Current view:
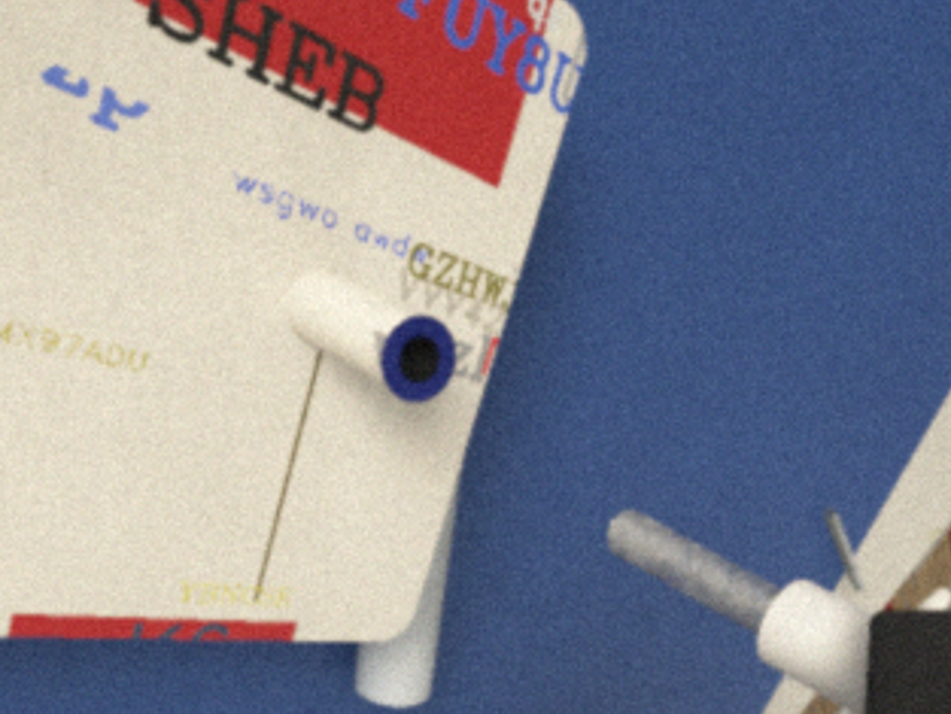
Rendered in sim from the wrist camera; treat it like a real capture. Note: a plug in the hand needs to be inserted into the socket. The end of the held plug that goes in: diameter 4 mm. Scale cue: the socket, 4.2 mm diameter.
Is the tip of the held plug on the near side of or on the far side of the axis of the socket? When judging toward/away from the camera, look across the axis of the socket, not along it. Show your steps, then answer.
Tip at [619, 529], socket at [419, 359]
Gap along the axis ≈ 24.3 mm
Pushed straight in, it lands at [427, 422]
Its miss has a component of 34.6 px to the far side
Scale that way ≈ 9.47 px/mm
Offset = 34.6 / 9.47 = 3.7 mm
=> Far side

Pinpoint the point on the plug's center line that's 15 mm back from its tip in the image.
[757, 605]

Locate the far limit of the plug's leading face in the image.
[629, 534]

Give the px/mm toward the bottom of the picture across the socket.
11.5

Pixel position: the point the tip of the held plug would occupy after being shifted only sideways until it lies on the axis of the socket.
[619, 464]

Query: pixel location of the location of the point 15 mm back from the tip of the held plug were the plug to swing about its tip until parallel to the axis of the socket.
[757, 606]
